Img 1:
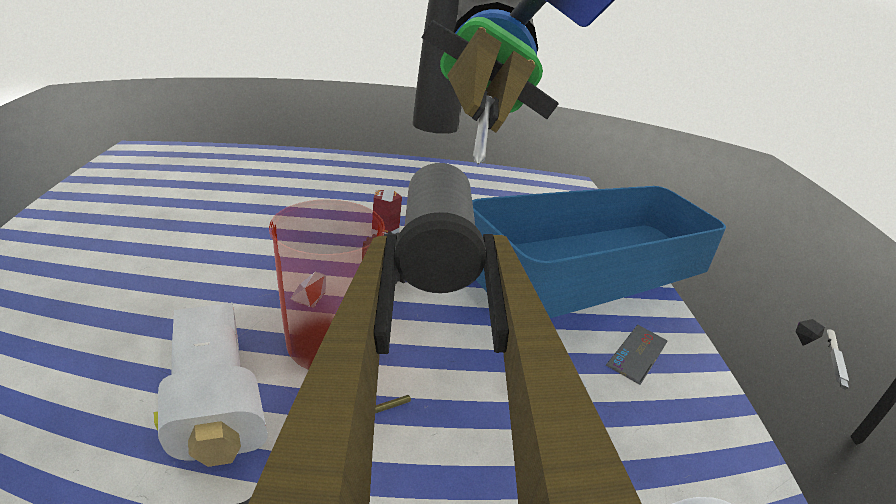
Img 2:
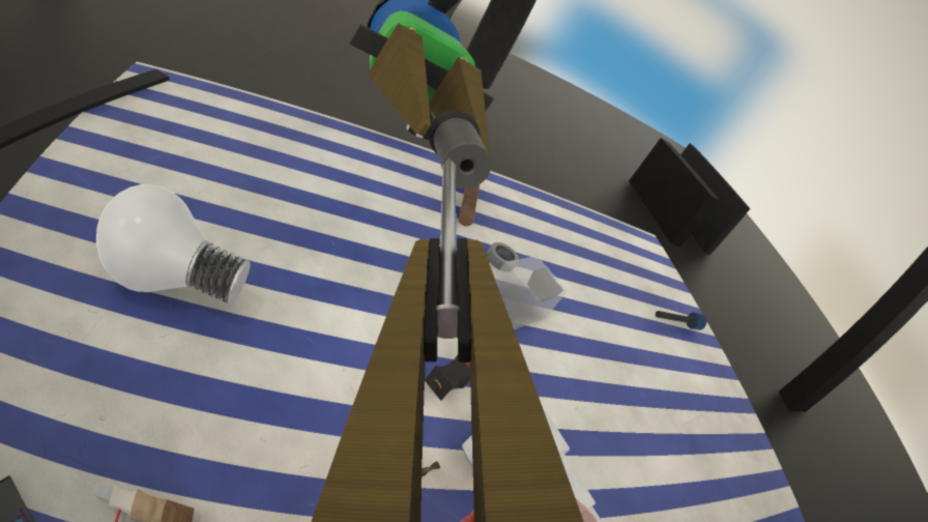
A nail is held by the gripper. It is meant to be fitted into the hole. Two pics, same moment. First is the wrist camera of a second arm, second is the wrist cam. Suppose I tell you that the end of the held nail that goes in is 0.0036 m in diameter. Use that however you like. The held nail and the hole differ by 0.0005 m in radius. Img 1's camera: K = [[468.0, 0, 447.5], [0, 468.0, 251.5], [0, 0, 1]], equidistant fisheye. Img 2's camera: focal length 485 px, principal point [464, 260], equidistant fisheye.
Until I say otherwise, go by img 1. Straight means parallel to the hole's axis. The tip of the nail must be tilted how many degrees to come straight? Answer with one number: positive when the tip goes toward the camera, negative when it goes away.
-5°

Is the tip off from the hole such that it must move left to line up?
yes

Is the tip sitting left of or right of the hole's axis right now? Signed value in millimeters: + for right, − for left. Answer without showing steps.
11

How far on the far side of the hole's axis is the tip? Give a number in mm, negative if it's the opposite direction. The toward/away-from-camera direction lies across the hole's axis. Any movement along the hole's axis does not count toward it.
-2

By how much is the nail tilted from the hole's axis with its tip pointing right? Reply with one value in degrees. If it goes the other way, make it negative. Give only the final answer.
-7

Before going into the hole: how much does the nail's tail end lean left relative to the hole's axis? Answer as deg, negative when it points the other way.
-7
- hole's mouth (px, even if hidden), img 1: [439, 190]
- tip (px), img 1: [478, 163]
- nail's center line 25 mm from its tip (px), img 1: [481, 136]
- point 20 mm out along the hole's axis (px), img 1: [439, 157]
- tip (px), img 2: [449, 158]
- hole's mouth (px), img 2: [467, 166]
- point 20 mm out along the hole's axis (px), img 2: [479, 197]
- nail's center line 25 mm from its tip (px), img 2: [448, 201]
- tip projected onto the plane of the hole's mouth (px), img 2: [444, 145]
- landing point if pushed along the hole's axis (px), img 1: [480, 180]

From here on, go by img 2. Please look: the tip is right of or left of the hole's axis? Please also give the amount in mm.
4 mm left

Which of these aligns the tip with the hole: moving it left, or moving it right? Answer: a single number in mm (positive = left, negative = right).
-4
